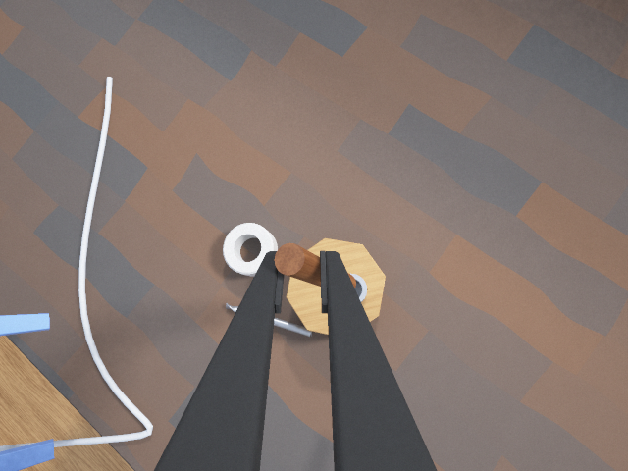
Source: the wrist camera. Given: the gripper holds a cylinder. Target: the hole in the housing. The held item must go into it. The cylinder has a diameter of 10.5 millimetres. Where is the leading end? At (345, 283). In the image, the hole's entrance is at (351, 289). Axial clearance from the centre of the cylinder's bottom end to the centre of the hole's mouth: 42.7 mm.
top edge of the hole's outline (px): (350, 278)
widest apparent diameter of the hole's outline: 22 px
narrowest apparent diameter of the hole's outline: 22 px
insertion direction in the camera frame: [0.14, 0.18, 0.97]
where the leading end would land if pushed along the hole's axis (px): (350, 289)
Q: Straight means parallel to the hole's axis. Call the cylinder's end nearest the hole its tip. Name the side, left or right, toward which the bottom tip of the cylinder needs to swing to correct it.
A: left
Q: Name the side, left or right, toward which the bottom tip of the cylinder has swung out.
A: right
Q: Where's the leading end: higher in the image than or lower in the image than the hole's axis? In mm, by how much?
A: 0.0 mm
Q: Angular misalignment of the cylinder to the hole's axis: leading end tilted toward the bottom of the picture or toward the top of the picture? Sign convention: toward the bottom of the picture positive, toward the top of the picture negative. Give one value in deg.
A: 1.9
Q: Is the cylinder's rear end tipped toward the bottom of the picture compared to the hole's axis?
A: no
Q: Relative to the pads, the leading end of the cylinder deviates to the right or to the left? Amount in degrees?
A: 18.8° right
